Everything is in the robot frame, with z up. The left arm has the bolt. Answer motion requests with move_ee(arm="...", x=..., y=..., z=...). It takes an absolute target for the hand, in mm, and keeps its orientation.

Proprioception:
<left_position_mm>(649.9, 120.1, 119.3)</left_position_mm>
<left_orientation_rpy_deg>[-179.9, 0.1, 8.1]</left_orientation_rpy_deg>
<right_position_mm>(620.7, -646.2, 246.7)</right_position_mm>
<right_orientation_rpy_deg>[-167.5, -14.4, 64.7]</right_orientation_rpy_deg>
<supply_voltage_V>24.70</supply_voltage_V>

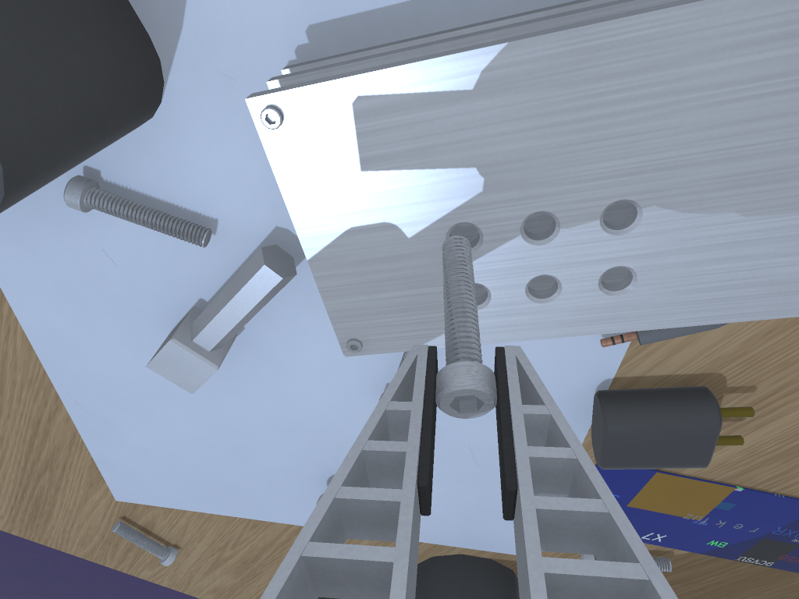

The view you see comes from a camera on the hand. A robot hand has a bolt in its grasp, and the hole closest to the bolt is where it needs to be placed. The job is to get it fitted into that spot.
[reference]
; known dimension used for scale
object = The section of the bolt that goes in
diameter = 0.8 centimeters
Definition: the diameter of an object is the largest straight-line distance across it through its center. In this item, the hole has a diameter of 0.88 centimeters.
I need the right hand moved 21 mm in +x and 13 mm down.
move_ee(arm="right", x=641.7, y=-646.2, z=233.7)
